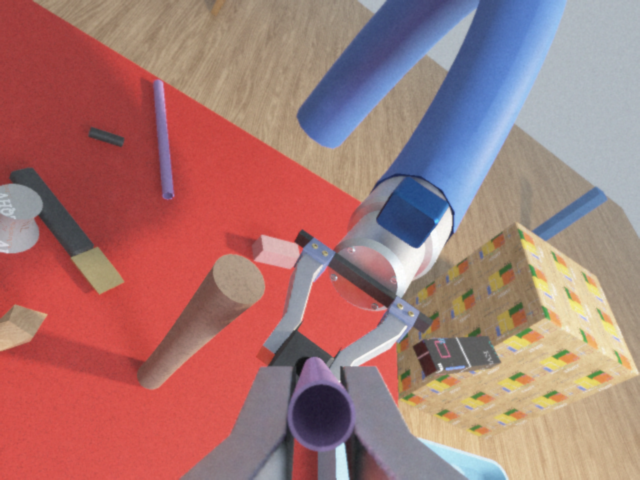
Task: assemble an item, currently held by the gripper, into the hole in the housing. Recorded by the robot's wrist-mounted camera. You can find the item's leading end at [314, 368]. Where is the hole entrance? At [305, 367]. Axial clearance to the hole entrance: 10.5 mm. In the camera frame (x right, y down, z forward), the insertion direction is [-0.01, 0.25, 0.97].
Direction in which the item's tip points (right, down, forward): [-0.01, 0.21, 0.98]
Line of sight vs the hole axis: 0°
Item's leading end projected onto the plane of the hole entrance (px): [314, 368]
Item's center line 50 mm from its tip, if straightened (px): [316, 368]
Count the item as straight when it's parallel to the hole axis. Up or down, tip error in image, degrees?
Up 2°
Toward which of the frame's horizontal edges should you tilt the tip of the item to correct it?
Toward the bottom edge
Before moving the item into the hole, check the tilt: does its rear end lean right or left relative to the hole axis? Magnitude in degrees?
0°
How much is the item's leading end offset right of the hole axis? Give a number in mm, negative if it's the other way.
4.4
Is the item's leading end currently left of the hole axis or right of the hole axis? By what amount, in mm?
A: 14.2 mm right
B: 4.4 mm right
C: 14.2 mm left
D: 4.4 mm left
B
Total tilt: 2°
